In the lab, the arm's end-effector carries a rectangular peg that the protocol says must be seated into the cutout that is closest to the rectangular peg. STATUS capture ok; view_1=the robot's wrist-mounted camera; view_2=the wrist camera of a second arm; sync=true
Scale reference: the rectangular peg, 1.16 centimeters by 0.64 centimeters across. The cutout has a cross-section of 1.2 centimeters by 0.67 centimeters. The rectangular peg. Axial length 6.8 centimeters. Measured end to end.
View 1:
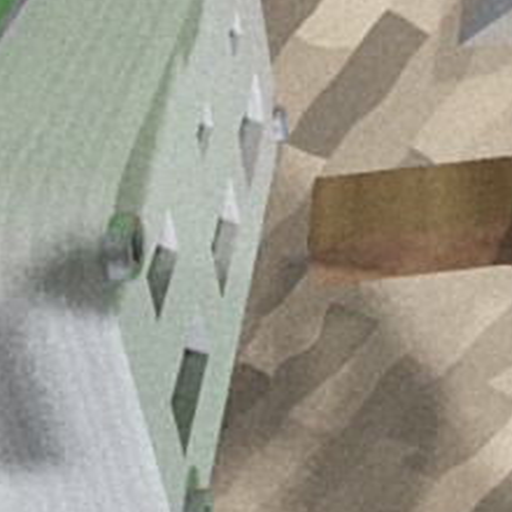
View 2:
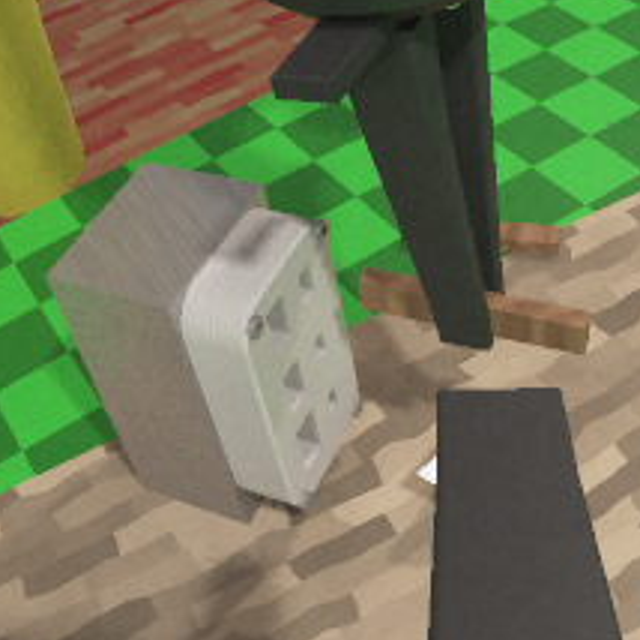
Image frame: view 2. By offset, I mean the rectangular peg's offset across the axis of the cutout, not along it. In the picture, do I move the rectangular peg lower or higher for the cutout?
Move it lower in the picture.
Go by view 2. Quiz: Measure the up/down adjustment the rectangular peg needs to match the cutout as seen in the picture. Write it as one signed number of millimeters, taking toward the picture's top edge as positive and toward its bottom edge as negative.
-2.8 mm
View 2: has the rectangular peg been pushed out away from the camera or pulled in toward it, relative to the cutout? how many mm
pushed out away from the camera, 2.2 mm
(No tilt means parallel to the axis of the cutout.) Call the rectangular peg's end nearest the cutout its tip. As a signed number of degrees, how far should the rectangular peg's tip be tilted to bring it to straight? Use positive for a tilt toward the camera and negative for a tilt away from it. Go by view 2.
-2.7°
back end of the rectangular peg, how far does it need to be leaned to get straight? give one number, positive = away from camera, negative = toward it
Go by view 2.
-2.7°
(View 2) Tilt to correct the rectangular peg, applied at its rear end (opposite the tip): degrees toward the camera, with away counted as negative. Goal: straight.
2.7°
